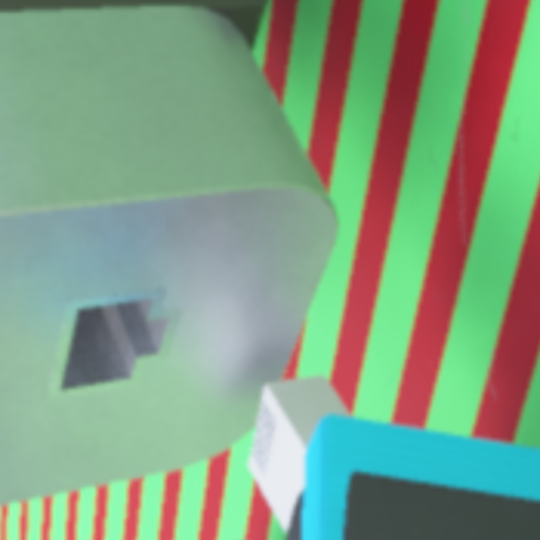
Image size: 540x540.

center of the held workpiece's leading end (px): (284, 418)
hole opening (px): (105, 345)
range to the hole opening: 13.6 cm
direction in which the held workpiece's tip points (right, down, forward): [-0.45, -0.62, 0.64]
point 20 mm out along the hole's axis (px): (178, 524)
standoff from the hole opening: 3.2 mm
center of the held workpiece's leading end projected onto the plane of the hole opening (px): (273, 395)
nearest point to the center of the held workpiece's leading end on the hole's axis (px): (116, 371)
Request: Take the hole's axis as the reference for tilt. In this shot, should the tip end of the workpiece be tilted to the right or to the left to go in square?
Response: It should be tilted to the right.
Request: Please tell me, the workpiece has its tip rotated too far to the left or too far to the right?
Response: Too far to the left.
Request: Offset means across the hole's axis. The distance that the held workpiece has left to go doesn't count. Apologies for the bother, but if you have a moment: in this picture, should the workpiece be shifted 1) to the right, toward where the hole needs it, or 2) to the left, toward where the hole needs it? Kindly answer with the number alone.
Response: 2
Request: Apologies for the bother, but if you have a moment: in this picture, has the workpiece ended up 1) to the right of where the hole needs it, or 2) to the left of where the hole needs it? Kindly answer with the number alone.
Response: 1
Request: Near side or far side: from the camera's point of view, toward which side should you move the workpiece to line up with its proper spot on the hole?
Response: Near side
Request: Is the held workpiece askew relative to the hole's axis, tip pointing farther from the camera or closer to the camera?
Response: farther
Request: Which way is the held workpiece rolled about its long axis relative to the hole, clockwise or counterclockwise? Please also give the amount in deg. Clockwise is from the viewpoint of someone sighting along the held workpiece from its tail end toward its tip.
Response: 0 degrees
